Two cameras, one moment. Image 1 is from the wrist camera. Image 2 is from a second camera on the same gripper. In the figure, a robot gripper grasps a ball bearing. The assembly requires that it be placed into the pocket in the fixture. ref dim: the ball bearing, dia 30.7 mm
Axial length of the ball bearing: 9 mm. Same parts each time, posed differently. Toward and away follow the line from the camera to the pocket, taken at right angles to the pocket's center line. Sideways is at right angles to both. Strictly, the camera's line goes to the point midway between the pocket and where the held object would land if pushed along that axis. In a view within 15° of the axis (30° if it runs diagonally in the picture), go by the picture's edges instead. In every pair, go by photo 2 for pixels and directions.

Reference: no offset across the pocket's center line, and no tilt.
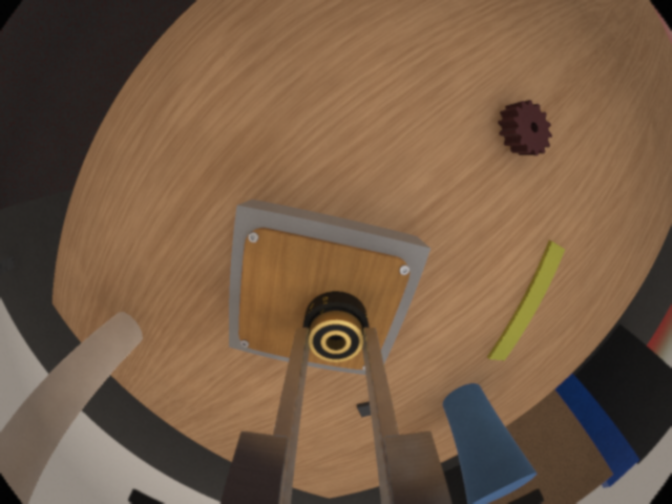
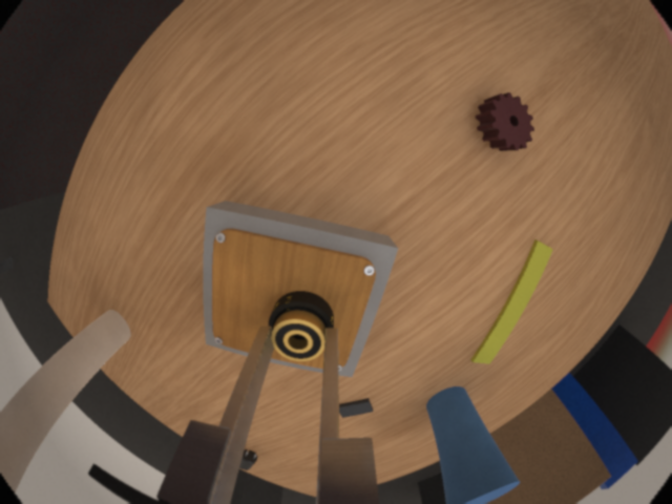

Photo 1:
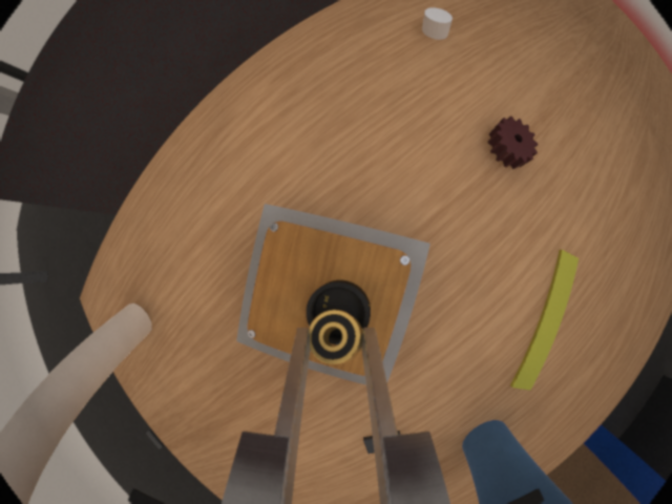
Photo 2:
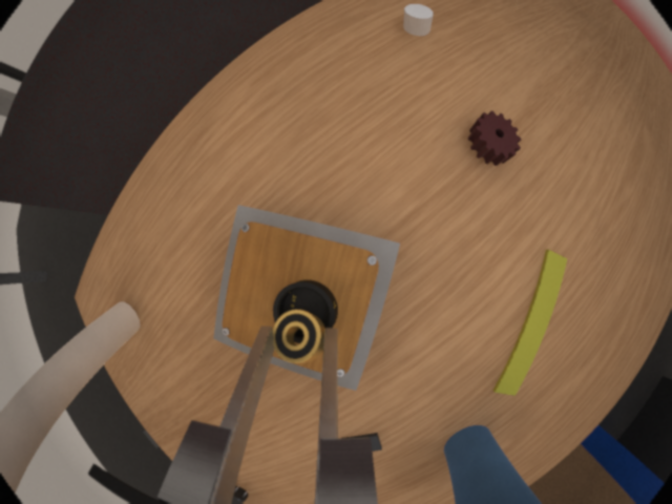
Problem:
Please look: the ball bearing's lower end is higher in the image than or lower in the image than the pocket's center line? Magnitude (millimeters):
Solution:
12.8 mm lower
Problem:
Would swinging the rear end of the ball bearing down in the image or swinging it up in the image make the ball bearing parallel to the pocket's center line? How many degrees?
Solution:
24° down
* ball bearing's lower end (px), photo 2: (302, 337)
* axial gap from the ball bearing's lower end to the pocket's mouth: 6.9 mm

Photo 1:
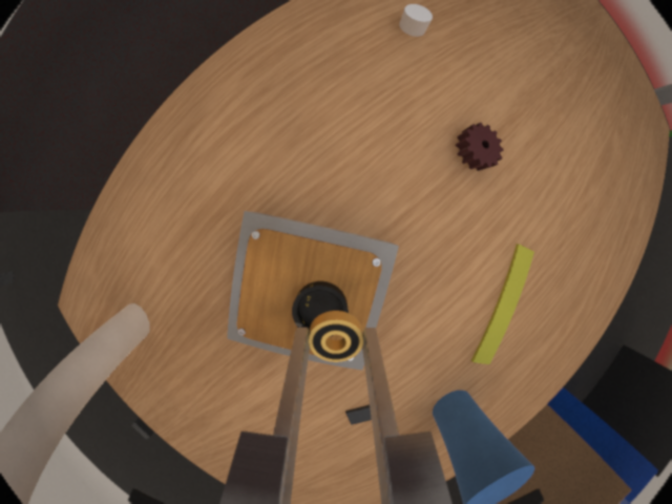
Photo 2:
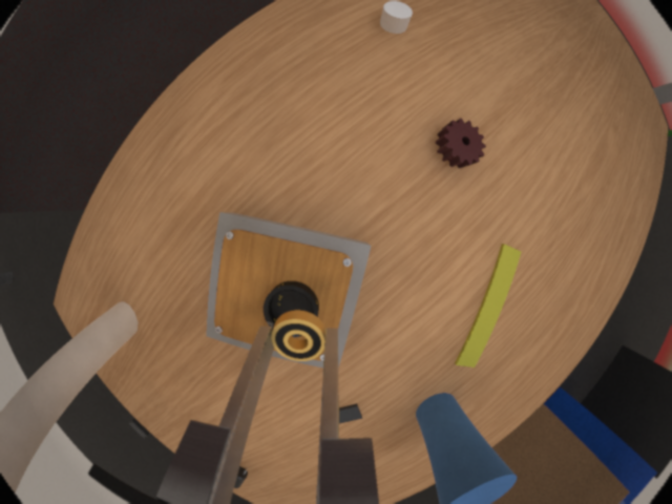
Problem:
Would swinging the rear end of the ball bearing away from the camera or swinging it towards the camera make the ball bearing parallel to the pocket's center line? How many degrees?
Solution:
11° towards
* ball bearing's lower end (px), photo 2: (300, 332)
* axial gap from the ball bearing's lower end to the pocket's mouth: 29.8 mm

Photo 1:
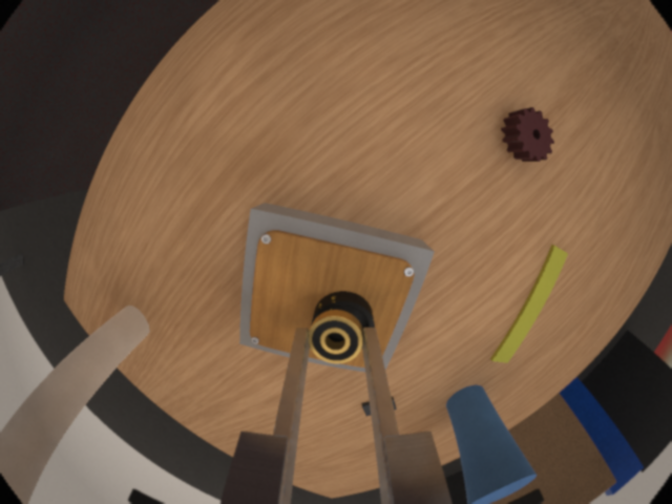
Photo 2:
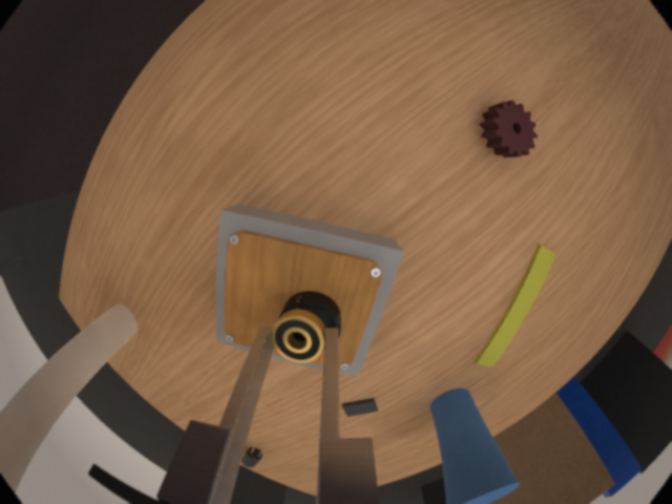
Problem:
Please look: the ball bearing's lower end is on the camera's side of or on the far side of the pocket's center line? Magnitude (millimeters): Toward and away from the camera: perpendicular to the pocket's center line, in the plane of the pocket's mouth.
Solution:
1.8 mm to the camera's side
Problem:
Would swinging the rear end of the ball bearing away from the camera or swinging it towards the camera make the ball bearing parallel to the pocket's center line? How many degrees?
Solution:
8° away
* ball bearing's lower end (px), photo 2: (301, 333)
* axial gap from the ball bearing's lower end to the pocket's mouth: 9.2 mm

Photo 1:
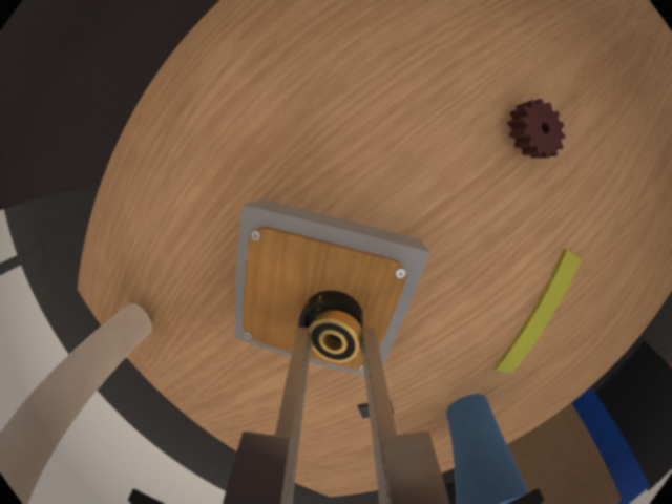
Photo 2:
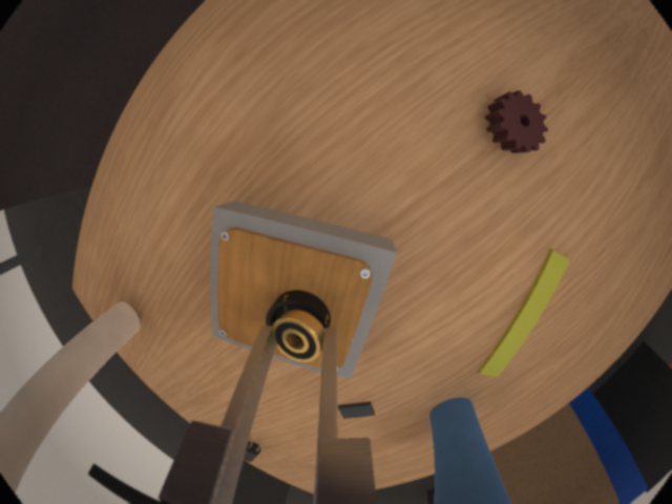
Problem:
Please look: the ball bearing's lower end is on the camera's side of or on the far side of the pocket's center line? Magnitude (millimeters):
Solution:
3.5 mm to the camera's side
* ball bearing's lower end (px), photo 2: (301, 332)
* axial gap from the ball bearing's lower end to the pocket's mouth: 5.9 mm
